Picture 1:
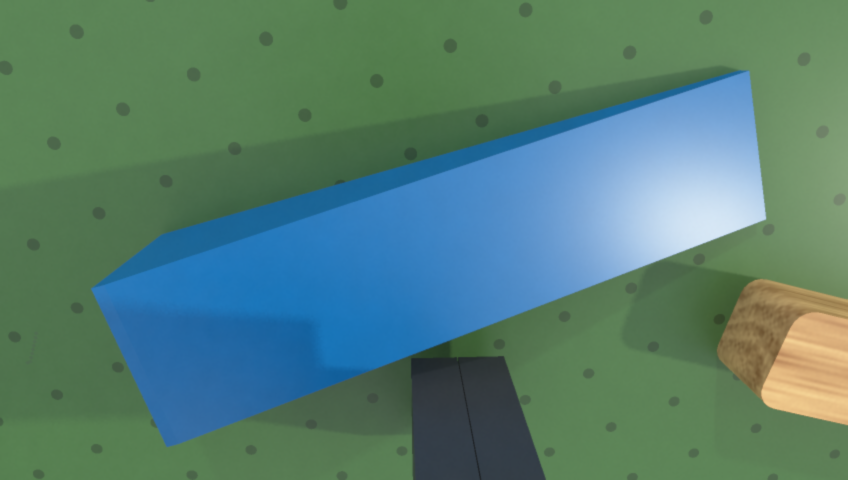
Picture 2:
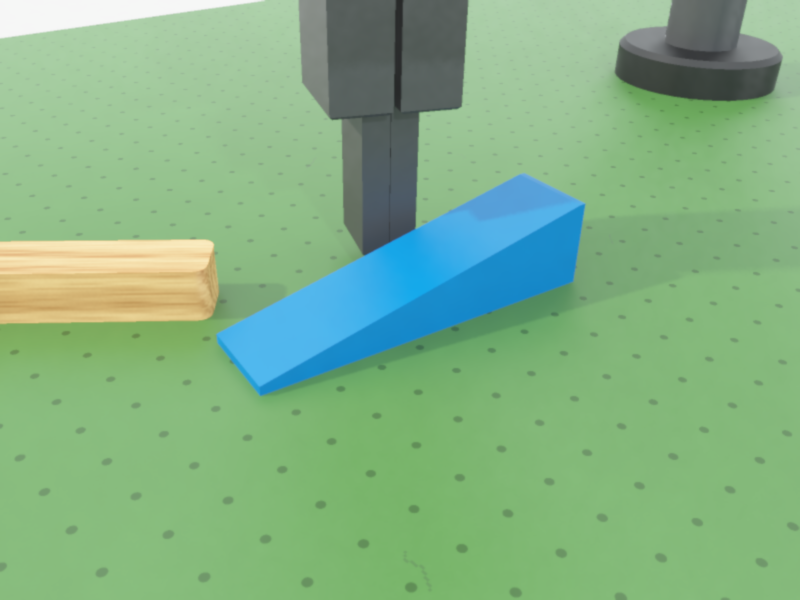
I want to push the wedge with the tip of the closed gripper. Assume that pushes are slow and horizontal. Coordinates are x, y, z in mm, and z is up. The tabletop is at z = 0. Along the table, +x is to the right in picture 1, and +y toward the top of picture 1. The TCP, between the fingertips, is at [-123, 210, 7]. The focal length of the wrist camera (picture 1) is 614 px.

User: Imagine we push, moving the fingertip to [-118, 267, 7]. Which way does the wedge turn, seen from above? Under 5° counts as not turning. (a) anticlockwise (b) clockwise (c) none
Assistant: a

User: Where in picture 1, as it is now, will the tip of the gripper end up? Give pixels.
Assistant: [490, 120]

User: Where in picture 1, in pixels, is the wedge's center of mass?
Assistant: [388, 261]

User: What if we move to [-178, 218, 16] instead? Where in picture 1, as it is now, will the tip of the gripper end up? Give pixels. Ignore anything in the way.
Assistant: [148, 405]

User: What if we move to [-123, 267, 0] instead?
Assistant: [458, 115]
